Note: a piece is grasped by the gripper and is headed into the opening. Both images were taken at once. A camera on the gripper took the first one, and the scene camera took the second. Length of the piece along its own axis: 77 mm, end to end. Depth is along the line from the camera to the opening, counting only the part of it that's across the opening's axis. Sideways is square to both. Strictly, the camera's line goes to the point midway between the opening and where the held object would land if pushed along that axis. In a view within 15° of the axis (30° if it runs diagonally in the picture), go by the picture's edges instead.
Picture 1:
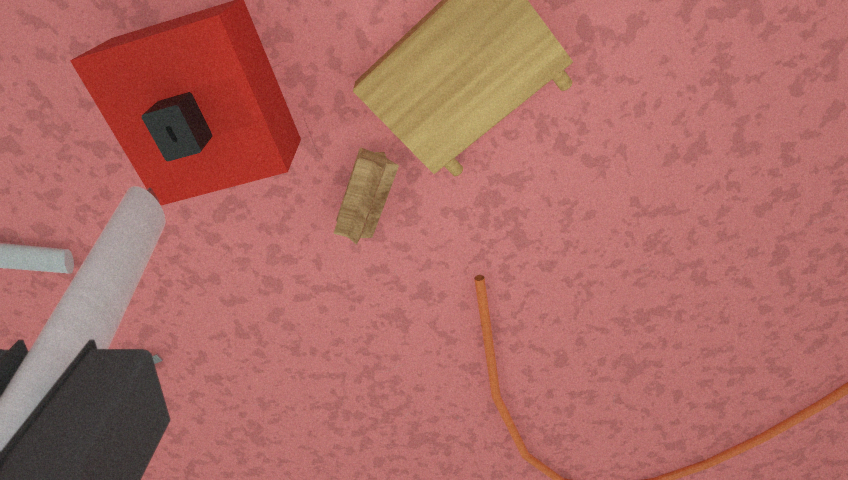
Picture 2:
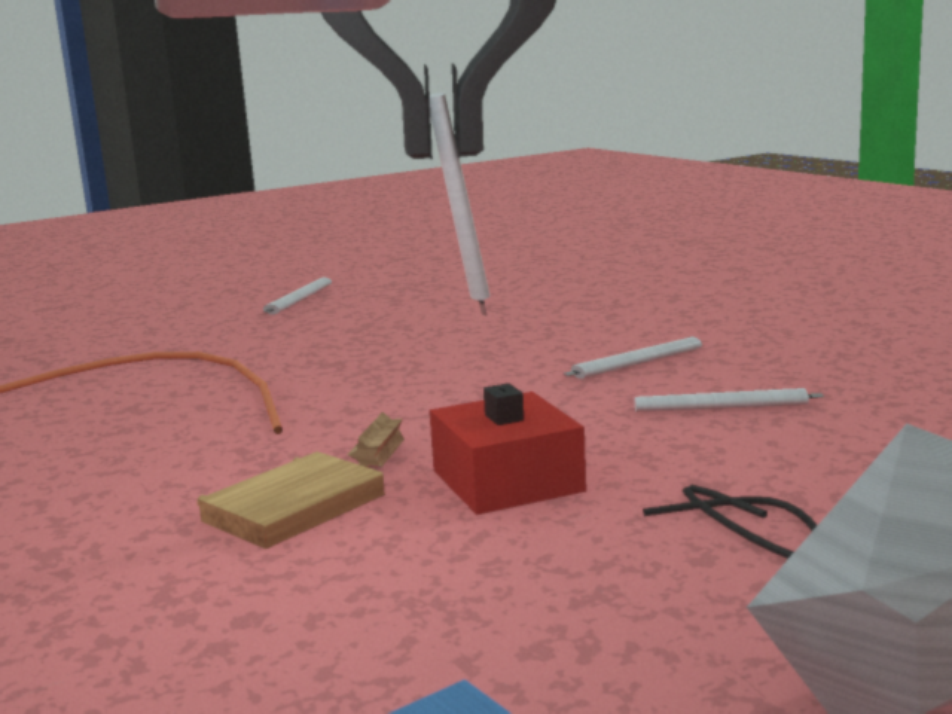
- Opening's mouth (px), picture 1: x=171, y=134
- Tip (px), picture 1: x=153, y=195
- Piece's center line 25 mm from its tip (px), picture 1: x=122, y=253
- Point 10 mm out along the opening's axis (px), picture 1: x=157, y=149
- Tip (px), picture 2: x=484, y=314
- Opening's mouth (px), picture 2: x=502, y=390
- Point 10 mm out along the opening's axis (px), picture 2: x=501, y=363
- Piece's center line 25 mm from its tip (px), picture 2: x=469, y=246
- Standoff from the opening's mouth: 27.1 mm
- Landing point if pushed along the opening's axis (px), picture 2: x=488, y=388
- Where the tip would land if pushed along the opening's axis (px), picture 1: x=193, y=146

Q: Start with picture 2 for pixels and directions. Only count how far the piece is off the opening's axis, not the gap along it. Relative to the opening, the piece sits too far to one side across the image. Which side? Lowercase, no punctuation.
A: left

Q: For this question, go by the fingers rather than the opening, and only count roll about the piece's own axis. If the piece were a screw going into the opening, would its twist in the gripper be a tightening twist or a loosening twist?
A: It would be a loosening twist of 17 degrees.

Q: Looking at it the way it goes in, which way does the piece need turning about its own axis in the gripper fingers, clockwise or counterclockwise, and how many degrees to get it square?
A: 17° clockwise

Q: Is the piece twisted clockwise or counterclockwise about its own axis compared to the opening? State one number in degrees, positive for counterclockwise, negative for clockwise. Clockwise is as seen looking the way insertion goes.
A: +1

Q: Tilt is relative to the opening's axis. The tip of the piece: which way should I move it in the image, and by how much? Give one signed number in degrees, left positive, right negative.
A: 9°

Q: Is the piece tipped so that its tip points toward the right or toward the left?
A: Its tip points toward the right.

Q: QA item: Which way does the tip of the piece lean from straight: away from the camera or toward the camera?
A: The tip leans 4° away from the camera.

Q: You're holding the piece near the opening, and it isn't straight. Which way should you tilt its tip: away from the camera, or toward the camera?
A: toward

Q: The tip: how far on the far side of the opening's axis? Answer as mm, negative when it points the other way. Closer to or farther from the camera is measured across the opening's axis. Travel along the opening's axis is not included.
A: +2.8

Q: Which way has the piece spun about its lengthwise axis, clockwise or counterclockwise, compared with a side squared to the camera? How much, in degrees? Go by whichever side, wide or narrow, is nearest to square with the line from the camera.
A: Unclear from this view: somewhere between 6° clockwise and 55° counterclockwise. I'd look again from closer, or from another side.

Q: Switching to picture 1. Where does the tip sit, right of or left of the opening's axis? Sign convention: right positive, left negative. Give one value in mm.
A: +5.7

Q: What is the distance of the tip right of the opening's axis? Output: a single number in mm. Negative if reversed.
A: +5.7

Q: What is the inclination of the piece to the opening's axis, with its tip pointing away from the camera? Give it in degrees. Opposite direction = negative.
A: +8

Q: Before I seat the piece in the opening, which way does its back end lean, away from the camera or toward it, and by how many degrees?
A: Toward the camera, by 8 degrees.
